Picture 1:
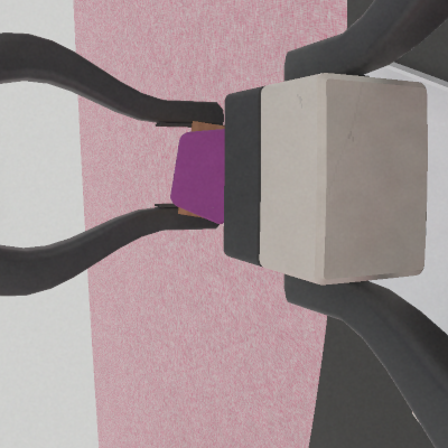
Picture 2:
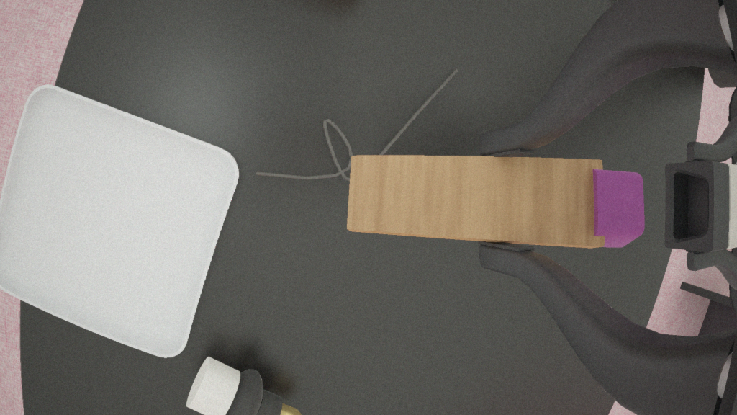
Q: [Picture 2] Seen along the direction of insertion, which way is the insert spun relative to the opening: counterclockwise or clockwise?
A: It's spun counterclockwise.
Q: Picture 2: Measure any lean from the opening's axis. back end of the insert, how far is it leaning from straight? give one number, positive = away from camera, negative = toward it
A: +22°
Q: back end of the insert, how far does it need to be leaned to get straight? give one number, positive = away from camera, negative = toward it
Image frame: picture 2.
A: -22°
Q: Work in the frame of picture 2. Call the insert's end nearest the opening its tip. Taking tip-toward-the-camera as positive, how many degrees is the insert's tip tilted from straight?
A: 22 degrees
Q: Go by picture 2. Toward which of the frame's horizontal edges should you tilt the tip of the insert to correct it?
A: Toward the top edge
